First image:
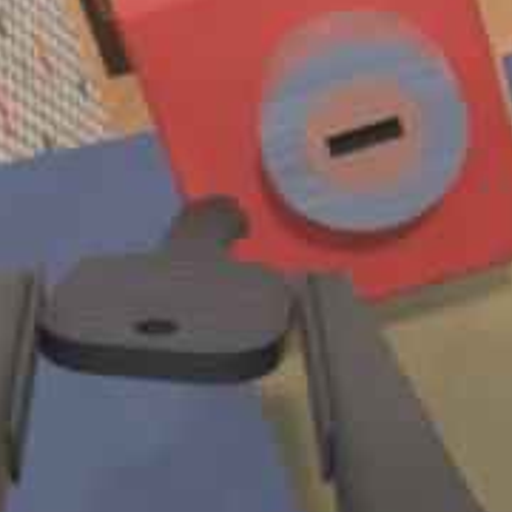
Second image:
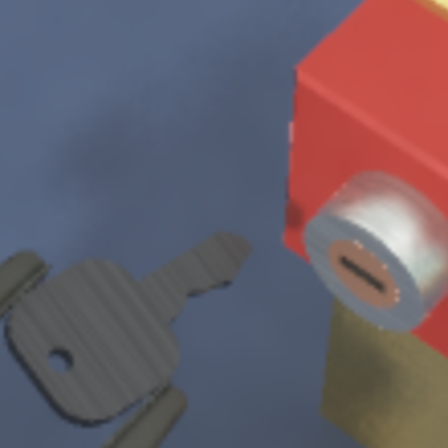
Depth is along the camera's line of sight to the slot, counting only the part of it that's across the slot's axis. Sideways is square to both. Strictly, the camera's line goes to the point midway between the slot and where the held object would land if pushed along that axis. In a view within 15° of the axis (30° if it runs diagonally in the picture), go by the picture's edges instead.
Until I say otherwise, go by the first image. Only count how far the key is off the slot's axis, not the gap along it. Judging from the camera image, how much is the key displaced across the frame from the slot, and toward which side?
17.5 mm toward the left
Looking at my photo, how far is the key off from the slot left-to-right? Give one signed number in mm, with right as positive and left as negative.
-17.5 mm
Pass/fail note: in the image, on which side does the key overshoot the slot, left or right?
Left
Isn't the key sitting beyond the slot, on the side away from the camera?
Yes
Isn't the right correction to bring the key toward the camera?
Yes
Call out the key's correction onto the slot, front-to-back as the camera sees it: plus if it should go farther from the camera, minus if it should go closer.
-1.9 mm
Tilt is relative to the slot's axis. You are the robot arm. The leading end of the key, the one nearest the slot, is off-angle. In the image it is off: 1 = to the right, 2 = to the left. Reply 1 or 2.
1
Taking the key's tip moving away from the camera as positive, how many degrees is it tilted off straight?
8°
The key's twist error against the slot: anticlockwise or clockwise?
The twist error is clockwise.
